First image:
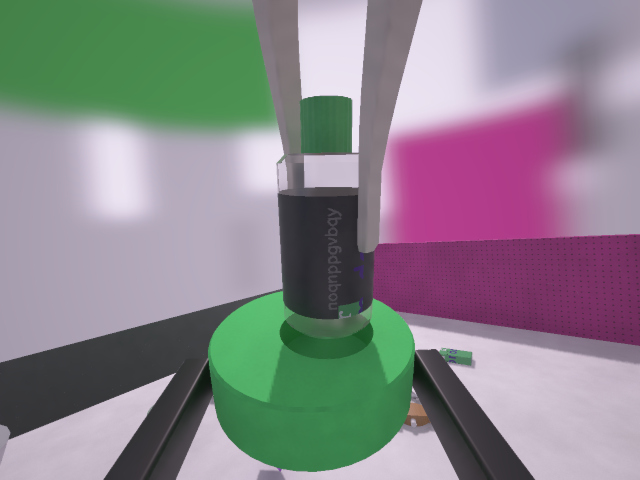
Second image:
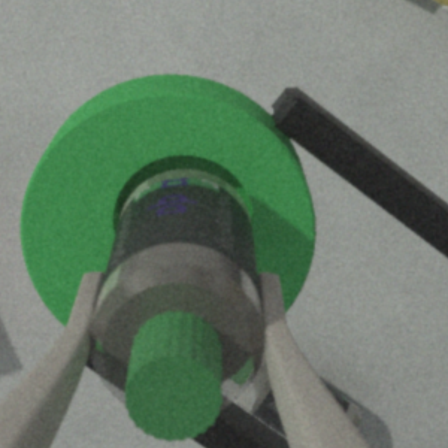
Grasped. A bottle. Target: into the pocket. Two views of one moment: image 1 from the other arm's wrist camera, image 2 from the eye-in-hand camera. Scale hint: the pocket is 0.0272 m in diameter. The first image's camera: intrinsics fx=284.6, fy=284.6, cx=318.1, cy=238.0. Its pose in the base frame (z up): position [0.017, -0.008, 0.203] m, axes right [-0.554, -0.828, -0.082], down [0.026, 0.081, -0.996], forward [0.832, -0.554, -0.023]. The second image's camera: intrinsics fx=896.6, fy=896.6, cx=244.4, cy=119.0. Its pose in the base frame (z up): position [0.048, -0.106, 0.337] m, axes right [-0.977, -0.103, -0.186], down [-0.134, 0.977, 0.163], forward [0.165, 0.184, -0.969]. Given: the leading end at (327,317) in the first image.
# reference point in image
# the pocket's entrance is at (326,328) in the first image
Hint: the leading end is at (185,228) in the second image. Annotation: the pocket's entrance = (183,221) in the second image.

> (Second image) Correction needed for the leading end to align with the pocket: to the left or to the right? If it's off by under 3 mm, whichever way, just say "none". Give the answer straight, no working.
none

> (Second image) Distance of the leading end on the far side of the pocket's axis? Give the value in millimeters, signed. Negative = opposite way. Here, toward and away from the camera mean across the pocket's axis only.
-0.2
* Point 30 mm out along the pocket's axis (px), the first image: (325,228)
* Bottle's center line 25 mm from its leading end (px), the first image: (327,233)
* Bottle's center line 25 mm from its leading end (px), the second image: (181,287)
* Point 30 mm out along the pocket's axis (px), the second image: (177,291)
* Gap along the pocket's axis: 3.8 mm
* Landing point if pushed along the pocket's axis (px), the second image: (186,220)
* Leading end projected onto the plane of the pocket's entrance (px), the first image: (328,328)
